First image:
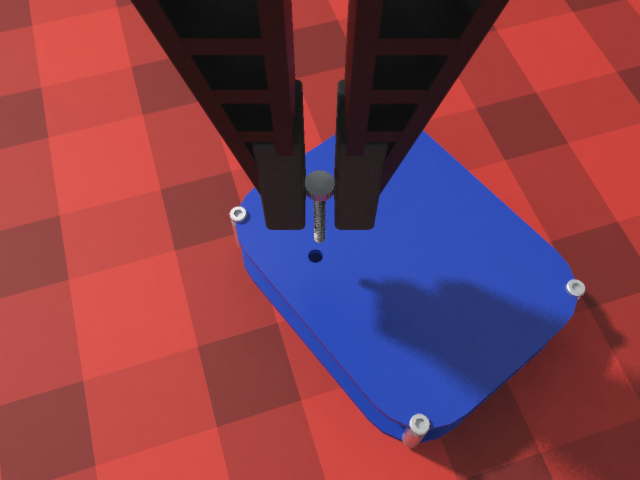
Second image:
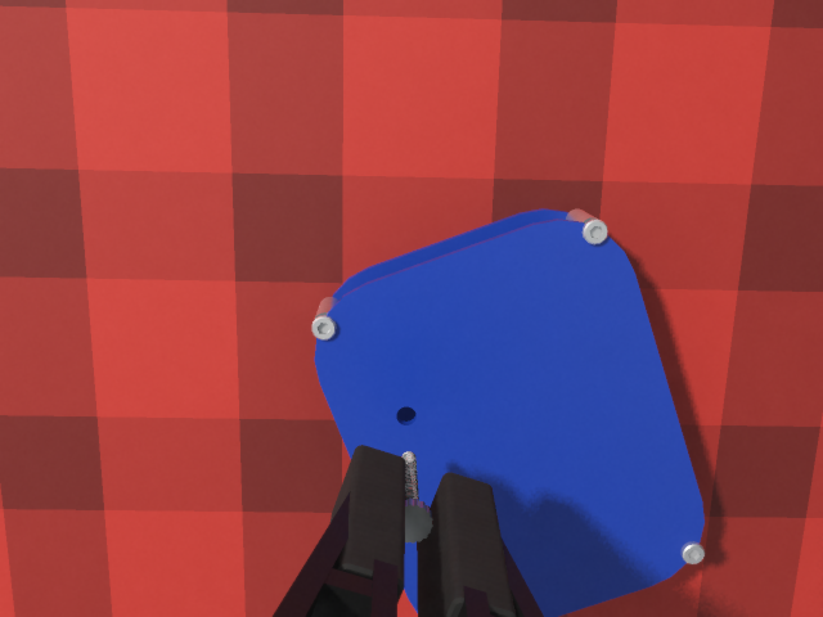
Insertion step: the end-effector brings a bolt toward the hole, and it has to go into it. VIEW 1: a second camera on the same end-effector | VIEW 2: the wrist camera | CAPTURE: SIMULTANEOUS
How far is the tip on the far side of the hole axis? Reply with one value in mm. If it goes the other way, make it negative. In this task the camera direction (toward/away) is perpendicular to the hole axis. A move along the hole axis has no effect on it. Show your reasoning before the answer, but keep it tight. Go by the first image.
The first image: tip at (319, 238), hole at (315, 256)
The second image: tip at (408, 457), hole at (406, 416)
Let g be the gap along the axis, d the offset away from the first image's camera, and s the offset to the right in the first image
s ≈ 1.1 mm
In the first image it looks 4.6 mm out along the axis: 0.46 g + 0.89 d - 0.01 s = 4.6
In the second image it looks 8.3 mm out along the axis: 0.37 g - 0.87 d + 0.33 s = 8.3
Solving: g = 15.2 mm, d = -2.7 mm
Final answer: -2.7
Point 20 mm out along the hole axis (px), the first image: (315, 221)
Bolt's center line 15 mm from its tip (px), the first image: (319, 209)
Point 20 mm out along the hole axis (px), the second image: (408, 454)
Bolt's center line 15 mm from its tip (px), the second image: (410, 492)
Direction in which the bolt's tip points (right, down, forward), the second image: [-0.02, -0.25, 0.97]
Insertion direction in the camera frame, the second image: [-0.02, -0.25, 0.97]
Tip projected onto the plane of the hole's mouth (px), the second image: (407, 428)
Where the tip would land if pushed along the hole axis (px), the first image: (319, 264)
